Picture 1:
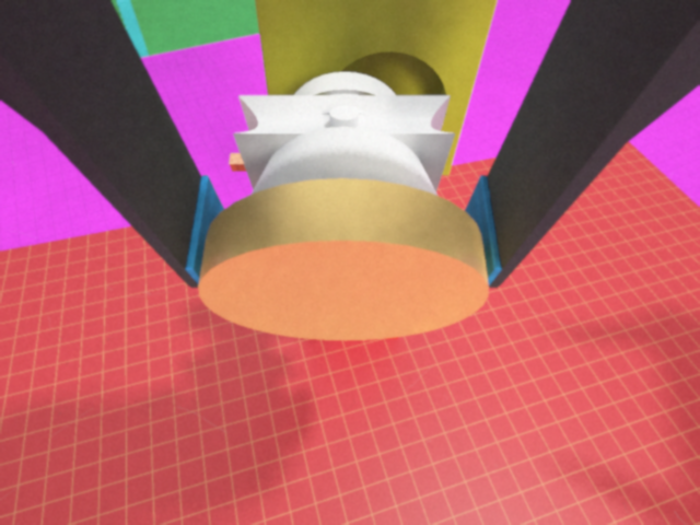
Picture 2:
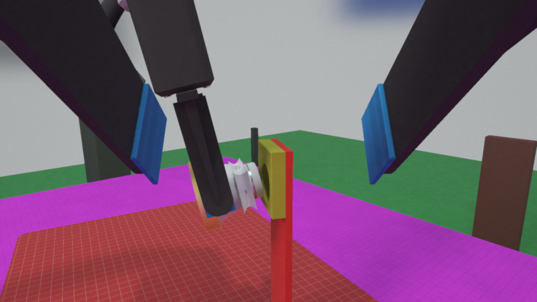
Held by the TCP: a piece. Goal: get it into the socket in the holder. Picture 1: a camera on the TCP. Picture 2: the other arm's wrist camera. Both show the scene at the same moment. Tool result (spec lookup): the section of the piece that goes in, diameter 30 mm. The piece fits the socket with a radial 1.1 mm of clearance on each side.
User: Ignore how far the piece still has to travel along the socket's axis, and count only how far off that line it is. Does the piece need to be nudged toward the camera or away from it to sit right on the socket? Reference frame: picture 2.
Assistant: Toward it

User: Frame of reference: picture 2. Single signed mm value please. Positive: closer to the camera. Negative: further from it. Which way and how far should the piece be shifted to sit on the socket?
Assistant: 10

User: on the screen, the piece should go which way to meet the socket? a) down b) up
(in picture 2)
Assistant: a

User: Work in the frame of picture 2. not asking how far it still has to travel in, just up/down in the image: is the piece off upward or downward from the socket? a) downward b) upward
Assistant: b

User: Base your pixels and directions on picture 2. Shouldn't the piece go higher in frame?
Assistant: No

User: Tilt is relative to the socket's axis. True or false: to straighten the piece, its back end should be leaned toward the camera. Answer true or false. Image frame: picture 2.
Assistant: true

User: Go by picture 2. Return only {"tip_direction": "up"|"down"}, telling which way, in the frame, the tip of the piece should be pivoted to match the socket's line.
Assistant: {"tip_direction": "down"}

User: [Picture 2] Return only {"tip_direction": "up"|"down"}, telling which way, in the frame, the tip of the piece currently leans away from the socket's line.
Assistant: {"tip_direction": "up"}
